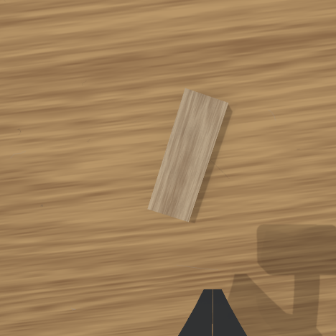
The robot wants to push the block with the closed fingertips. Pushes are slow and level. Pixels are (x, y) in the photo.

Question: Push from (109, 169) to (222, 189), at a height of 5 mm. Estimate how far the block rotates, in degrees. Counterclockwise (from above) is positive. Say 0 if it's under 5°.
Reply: 62

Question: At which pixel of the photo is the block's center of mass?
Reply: (187, 155)

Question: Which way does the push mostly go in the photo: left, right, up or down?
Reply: right
